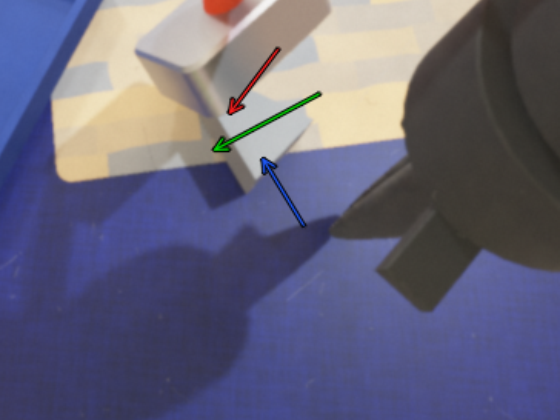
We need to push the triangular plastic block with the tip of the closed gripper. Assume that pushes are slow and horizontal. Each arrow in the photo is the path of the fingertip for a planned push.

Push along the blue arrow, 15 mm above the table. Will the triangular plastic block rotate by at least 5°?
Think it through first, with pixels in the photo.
The push goes from (303, 225) to (263, 159).
In the photo, it goes mostly up.
The center of mass is at (244, 128).
The push's line passes through the center of mass.
Pushing up, through the center of mass, slides it with almost no turn.
Answer: No
